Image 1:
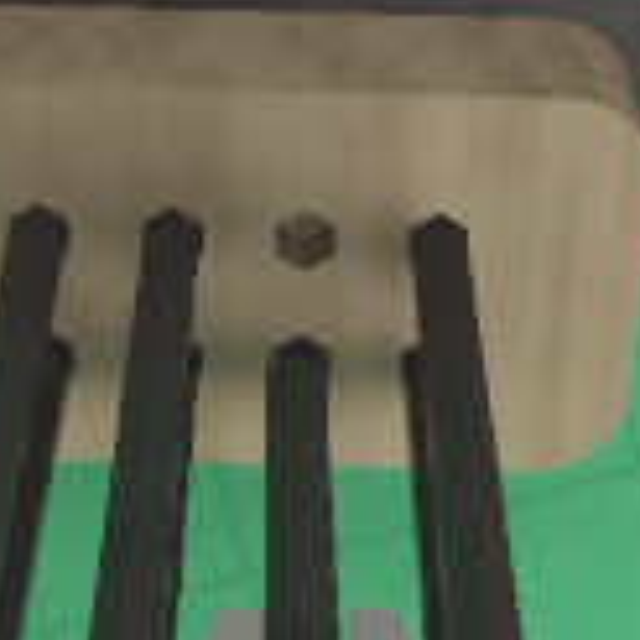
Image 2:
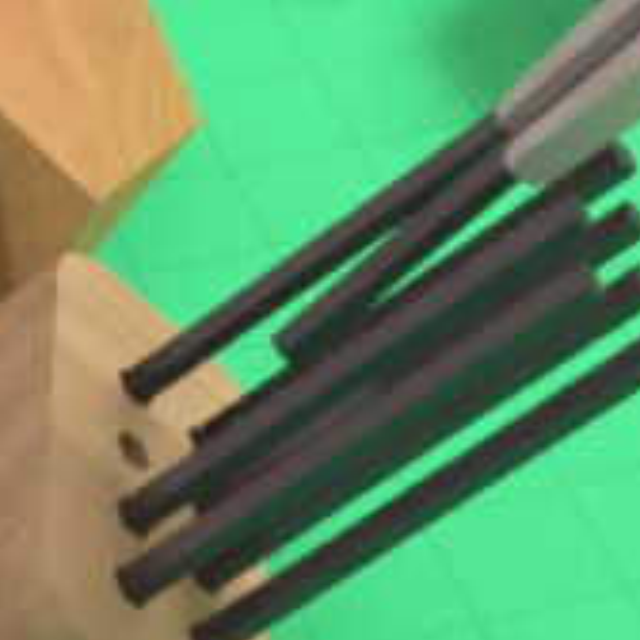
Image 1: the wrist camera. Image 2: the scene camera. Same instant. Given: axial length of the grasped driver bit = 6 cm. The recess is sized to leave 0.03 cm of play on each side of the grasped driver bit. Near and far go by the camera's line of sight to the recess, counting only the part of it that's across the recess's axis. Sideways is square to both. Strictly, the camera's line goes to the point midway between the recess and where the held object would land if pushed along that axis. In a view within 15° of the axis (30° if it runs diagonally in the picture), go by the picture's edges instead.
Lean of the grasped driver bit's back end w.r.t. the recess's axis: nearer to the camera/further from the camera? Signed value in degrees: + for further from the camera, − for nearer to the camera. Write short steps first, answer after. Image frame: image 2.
If it were straight, the grasped driver bit would be seen about 66° from end-on
It's seen about 65° from end-on
Its back end leans 66 - 65 = 1° nearer to the camera, so its tip points further from the camera
Answer: -1
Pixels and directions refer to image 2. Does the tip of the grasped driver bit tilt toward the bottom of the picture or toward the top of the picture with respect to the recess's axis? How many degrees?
5 degrees down
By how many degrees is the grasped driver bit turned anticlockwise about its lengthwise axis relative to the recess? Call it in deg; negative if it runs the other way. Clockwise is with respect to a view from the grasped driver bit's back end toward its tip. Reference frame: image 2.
2
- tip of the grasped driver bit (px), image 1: (294, 382)
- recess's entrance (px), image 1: (305, 240)
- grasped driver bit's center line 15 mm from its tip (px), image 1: (298, 496)
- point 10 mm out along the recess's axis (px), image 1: (305, 308)
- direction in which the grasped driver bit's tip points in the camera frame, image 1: [0.00, -0.50, 0.86]
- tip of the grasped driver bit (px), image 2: (284, 350)
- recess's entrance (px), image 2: (133, 451)
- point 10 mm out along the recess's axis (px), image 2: (208, 399)
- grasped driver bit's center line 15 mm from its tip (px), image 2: (396, 257)
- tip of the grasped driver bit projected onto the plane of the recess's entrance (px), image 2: (133, 455)
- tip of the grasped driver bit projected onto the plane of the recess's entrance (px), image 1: (295, 240)
